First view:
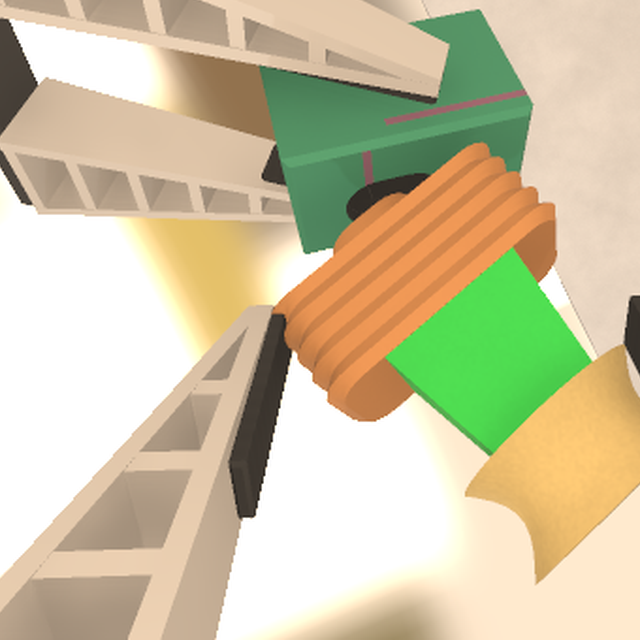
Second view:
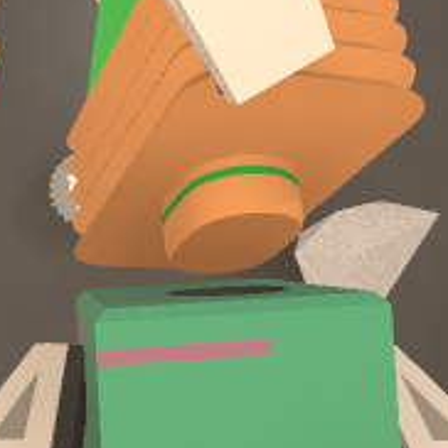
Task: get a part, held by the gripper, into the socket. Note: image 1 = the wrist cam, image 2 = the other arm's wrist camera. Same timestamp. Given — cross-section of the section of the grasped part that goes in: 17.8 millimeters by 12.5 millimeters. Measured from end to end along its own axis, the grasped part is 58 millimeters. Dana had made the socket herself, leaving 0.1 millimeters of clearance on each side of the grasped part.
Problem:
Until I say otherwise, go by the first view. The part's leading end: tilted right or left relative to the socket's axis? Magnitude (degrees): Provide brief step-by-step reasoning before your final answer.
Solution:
Leading end at (372, 228)
50 mm back along its center line: (580, 457)
If it were straight, that would be at (463, 523)
The difference has a component of 134.0 px right
At about 7.27 px/mm, that's 134.0 / 7.27 = 18.4 mm
Its back end leans asin(18.4 / 50) = 22° that way, so its leading end points left
Final answer: Left, 22°

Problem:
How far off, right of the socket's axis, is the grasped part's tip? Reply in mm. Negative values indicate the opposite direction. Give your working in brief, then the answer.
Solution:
Leading end at (372, 228), socket at (394, 200)
Gap along the axis ≈ 5.0 mm
Pushed straight in, it lands at (365, 206)
Its miss has a component of 29.7 px left
Scale that way ≈ 5.53 px/mm
Offset = 29.7 / 5.53 = 5.4 mm
Final answer: -5.4

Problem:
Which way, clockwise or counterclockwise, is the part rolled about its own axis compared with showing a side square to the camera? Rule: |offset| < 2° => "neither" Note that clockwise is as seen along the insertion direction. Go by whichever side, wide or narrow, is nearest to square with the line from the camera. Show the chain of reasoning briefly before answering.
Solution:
Across its leading end, its midline runs from (335, 258) to (408, 198)
Square to the camera, that would run from (337, 260) to (407, 196)
So it's rolled about 6° clockwise
Final answer: Clockwise

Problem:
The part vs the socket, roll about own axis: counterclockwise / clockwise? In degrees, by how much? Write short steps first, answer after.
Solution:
Across its leading end, its midline runs from (335, 258) to (408, 198)
Matched to the socket, that would run from (333, 253) to (409, 204)
So it's rolled about 14° counterclockwise
Final answer: Counterclockwise, 14°

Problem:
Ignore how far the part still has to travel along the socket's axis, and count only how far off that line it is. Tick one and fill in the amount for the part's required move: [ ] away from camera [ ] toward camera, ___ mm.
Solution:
Away from camera, 0.9 mm

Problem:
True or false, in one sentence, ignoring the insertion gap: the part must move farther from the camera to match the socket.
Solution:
True, it must move farther from the camera.

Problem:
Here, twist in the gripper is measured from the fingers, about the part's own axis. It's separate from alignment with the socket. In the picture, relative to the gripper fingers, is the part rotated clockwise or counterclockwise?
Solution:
It's rotated counterclockwise.

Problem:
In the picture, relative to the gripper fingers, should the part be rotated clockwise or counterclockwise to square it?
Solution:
It should be rotated clockwise.

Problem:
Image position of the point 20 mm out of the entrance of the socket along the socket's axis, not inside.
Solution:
(426, 292)

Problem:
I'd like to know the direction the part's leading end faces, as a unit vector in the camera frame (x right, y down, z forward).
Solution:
[-0.62, -0.63, 0.47]

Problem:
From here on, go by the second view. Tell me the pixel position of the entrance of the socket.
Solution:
(227, 290)

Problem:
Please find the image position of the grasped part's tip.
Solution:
(234, 245)

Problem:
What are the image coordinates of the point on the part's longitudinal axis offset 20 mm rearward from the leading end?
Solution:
(211, 85)

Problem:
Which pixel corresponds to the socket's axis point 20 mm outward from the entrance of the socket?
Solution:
(216, 113)

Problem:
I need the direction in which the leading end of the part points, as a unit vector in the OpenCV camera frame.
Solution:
[0.10, 0.91, -0.41]

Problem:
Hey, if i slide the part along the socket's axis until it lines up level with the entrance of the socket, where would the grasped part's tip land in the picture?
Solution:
(237, 292)

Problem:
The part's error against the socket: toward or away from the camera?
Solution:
Toward
